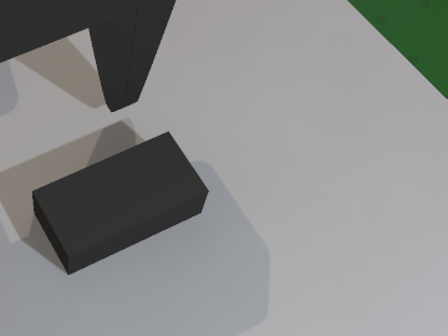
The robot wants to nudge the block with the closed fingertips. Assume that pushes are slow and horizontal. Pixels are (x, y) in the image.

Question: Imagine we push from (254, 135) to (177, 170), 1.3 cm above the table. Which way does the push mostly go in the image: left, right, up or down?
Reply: left

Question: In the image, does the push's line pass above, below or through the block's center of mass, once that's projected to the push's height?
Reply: Through it

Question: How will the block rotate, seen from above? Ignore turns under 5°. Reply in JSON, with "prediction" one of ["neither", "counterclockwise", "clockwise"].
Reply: {"prediction": "neither"}
